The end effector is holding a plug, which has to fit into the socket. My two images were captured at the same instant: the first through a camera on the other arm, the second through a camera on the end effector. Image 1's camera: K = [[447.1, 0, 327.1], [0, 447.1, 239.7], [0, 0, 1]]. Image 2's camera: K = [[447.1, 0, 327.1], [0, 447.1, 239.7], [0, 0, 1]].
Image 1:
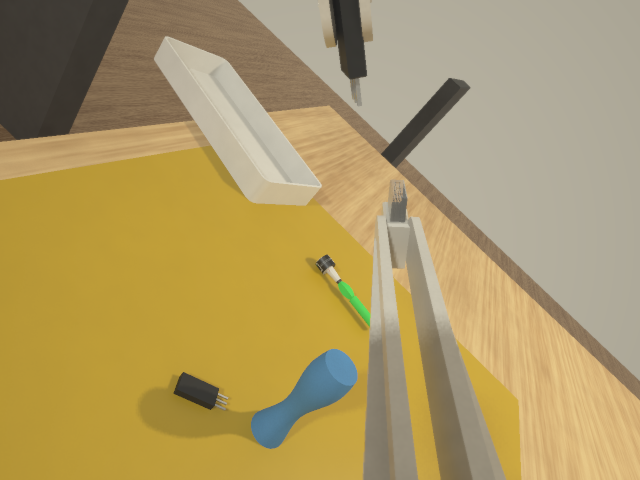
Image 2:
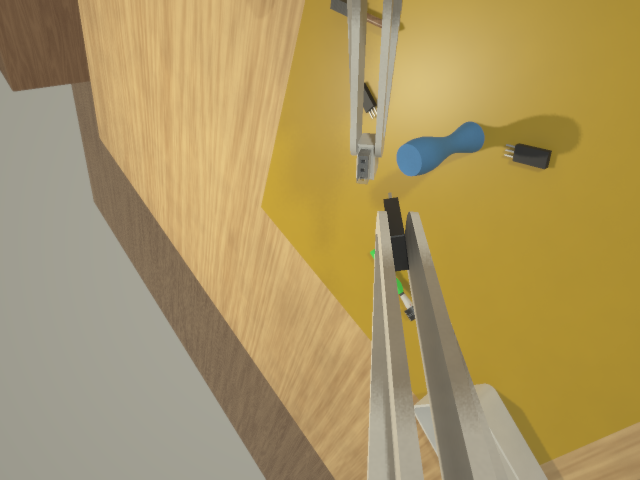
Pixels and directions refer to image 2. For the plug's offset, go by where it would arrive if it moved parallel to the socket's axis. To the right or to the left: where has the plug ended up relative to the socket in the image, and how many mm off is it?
To the right, 13 mm
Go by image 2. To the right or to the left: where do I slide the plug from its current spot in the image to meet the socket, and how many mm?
To the left, 13 mm
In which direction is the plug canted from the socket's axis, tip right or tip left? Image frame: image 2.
Left
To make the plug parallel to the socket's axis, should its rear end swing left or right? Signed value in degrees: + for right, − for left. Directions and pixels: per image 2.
-9
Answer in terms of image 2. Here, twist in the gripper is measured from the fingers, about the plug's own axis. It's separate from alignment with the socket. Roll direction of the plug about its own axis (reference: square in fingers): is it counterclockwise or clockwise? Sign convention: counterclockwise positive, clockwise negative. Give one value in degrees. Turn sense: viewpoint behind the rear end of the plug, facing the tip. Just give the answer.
11
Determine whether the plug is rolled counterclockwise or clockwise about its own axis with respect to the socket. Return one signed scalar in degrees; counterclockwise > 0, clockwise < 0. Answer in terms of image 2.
11
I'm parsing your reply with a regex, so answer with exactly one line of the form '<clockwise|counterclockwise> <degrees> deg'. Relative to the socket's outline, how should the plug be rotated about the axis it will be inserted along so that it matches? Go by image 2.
clockwise 11 deg
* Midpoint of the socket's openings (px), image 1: (398, 187)
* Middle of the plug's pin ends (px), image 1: (357, 102)
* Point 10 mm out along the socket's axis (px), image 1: (402, 154)
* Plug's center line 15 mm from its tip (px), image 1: (349, 40)
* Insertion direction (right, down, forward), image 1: [-0.01, 0.84, 0.55]
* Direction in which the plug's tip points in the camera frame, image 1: [0.15, 0.84, 0.52]
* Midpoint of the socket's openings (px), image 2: (362, 170)
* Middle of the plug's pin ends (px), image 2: (391, 203)
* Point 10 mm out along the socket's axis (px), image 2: (358, 181)
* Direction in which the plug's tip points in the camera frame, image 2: [0.05, -0.52, 0.85]
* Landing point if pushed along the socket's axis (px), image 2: (397, 176)
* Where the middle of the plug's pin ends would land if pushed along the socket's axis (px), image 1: (353, 184)
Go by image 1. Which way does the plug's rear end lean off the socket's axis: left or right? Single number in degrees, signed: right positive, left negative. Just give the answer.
-9
